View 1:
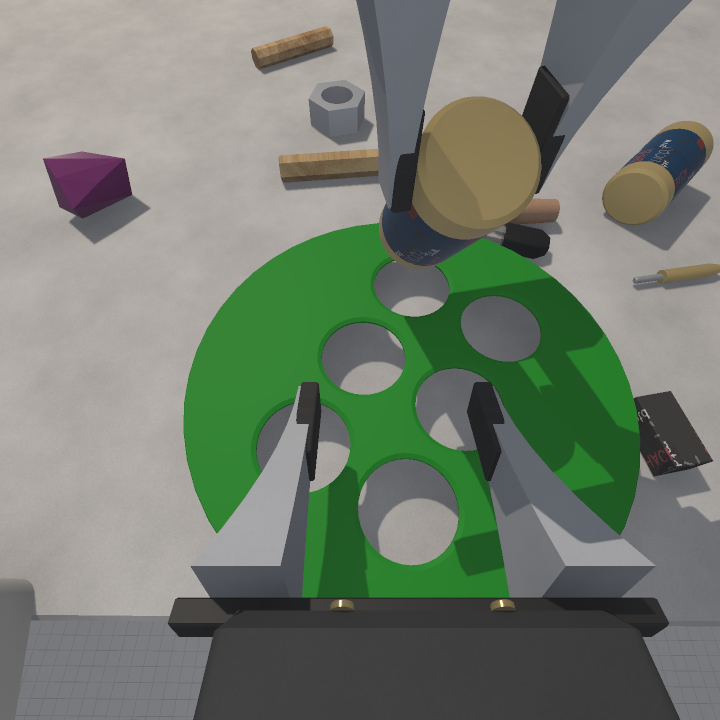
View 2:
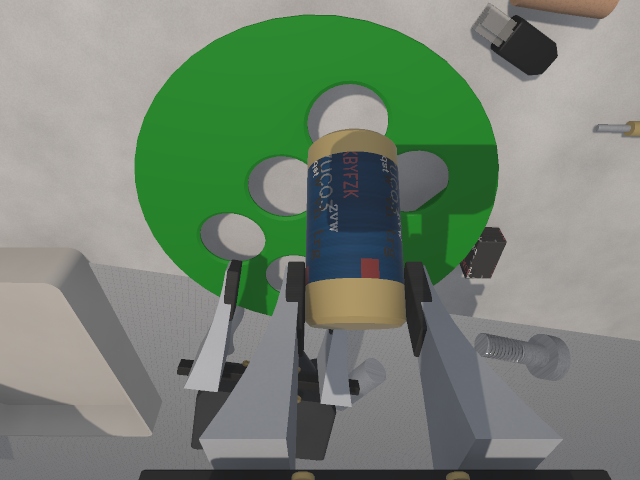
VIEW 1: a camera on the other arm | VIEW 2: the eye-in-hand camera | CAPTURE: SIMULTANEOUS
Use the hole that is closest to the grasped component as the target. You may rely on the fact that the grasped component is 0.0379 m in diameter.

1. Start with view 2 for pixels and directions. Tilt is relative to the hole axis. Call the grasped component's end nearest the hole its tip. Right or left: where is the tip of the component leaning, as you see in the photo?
right
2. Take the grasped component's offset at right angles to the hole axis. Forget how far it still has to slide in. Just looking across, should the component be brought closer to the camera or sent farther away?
farther away
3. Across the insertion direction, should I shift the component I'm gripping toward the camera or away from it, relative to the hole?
I should shift it away from the camera.
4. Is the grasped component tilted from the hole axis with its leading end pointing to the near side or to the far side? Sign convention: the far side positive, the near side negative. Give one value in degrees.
-32
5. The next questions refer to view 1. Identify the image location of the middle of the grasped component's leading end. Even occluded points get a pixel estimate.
(417, 229)
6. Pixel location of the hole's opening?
(411, 284)
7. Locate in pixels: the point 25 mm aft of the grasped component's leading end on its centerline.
(433, 212)
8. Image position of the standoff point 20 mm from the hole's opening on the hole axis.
(416, 258)
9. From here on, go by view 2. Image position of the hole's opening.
(347, 126)
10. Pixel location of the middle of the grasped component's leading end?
(352, 150)
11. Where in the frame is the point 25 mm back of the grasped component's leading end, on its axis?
(352, 204)
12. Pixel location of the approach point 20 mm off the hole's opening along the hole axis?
(350, 144)
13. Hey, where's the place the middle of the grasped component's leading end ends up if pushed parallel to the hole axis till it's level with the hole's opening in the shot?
(347, 117)
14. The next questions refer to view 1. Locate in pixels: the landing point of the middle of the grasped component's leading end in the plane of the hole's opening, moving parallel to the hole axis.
(409, 277)
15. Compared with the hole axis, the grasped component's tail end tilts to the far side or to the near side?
Near side
